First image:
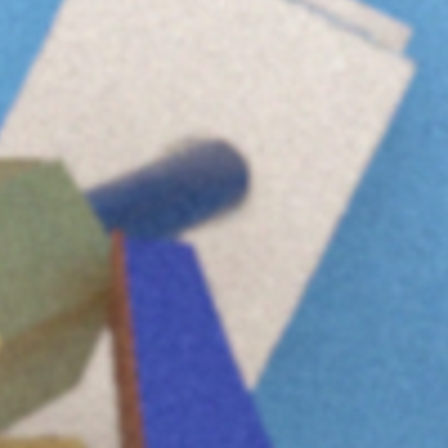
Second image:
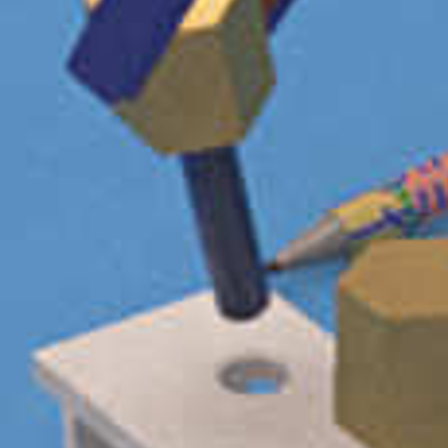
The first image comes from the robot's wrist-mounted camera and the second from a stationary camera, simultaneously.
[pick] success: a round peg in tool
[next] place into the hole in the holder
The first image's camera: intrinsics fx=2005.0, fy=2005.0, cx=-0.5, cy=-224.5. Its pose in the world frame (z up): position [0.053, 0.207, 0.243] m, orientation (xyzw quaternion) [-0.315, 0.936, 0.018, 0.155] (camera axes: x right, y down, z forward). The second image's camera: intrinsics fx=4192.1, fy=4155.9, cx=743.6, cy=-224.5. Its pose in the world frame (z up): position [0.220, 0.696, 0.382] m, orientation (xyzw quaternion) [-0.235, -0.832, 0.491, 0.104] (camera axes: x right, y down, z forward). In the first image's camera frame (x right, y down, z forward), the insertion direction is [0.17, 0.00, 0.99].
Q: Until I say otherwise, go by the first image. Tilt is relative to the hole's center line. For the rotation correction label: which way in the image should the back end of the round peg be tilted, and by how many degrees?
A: Right, 20.3°

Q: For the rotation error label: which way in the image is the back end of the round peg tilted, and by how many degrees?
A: Left, 20.3°

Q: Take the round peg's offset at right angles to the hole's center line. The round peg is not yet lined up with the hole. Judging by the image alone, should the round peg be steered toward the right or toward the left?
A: Toward the left

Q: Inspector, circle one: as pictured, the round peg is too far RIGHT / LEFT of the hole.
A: Right

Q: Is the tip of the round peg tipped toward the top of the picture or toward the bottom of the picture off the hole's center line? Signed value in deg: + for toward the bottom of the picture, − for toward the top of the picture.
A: -0.9

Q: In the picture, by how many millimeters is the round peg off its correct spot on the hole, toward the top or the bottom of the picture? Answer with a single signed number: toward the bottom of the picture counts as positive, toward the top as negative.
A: -3.0 mm
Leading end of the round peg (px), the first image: (216, 175)
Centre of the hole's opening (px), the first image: (202, 185)
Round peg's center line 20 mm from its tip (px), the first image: (128, 216)
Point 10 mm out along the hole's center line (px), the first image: (195, 205)
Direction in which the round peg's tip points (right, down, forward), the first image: [0.50, -0.02, 0.86]
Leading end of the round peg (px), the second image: (243, 300)
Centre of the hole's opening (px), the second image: (254, 372)
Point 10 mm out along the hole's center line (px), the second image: (255, 309)
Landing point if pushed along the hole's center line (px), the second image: (242, 359)
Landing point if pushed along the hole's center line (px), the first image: (221, 158)
